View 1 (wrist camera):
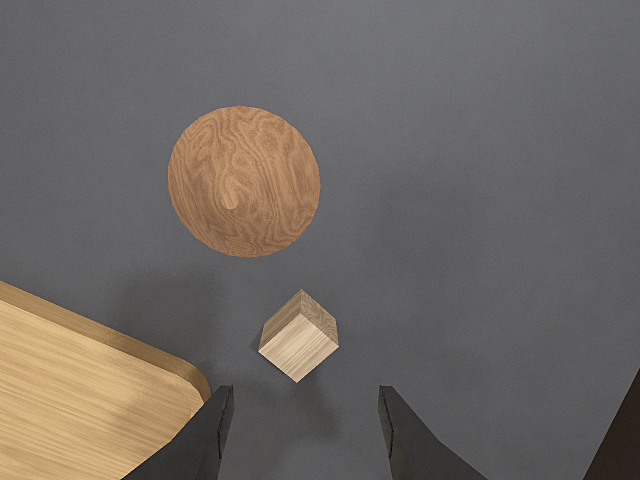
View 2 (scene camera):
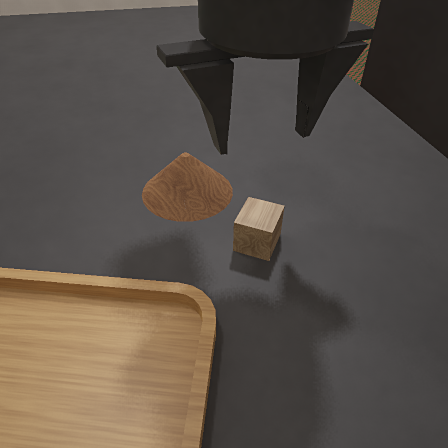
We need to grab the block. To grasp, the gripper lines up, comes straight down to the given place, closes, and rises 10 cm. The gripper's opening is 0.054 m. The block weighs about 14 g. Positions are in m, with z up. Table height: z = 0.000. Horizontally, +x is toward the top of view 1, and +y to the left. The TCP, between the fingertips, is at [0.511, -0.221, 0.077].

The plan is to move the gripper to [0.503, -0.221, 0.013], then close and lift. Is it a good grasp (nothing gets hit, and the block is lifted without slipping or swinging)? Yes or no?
Yes
